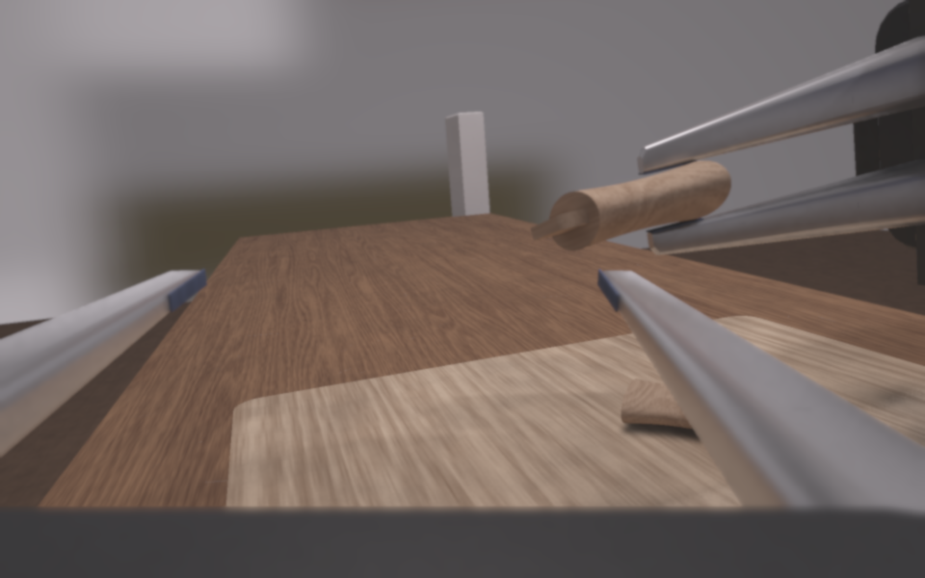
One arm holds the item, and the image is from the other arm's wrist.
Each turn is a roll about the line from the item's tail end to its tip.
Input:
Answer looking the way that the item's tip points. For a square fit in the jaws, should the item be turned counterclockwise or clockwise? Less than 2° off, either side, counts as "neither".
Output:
Counterclockwise
